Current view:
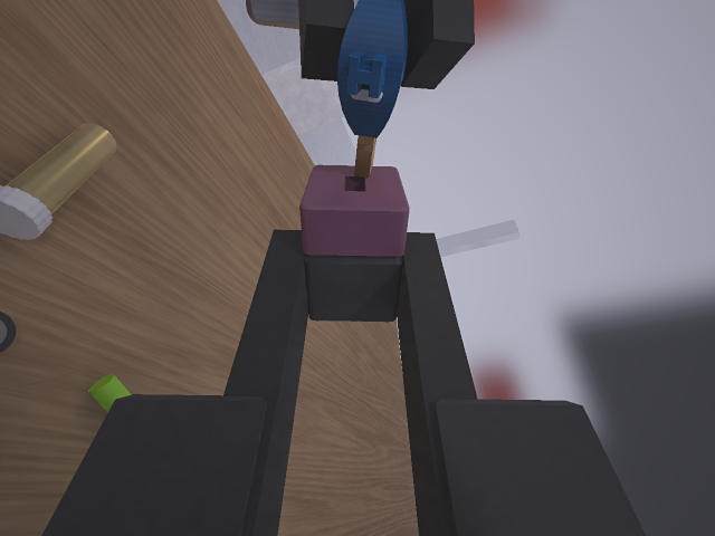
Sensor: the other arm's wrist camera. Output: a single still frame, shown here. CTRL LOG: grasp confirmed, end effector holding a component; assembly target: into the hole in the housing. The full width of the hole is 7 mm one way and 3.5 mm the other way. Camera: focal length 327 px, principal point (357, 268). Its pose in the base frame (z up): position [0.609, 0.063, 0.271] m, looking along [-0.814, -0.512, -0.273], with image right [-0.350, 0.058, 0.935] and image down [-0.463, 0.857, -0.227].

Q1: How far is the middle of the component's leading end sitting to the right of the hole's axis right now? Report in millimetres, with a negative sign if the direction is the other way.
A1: 1
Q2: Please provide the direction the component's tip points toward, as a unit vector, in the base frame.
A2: [-0.83, 0.34, -0.44]
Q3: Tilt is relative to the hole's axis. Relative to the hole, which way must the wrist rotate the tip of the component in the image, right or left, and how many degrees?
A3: Right, 5 degrees
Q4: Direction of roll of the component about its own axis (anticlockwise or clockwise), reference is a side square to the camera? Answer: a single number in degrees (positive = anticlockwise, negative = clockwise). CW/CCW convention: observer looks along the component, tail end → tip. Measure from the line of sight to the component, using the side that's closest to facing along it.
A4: -5
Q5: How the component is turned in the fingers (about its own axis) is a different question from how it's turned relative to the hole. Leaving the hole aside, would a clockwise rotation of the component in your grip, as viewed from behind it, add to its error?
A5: Yes
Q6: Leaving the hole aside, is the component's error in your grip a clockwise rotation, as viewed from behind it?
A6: Yes
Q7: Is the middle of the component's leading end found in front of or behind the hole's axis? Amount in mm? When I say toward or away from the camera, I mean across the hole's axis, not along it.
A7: Behind, 5 mm
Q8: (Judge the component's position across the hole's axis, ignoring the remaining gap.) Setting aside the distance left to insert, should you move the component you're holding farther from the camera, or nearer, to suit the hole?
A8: Nearer
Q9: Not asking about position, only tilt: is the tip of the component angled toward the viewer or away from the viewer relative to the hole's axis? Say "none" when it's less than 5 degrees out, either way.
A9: none
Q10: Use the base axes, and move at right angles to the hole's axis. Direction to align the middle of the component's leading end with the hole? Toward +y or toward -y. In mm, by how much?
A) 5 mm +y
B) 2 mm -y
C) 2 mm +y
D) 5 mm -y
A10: A
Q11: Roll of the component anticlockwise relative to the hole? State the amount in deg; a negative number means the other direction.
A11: -9
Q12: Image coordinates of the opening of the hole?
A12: (355, 183)
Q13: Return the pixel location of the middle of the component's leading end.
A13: (363, 170)
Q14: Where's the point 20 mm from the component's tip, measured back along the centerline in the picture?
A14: (380, 37)
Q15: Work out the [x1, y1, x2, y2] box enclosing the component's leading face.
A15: [353, 163, 372, 178]
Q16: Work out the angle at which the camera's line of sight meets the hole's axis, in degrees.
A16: 70 degrees
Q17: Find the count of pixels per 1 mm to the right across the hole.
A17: 5.9
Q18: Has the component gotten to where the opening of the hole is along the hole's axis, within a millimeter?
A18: Yes
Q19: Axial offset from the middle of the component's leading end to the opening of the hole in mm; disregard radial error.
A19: 0 mm
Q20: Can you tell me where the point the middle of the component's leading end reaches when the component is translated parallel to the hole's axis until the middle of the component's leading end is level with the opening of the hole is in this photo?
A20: (363, 172)
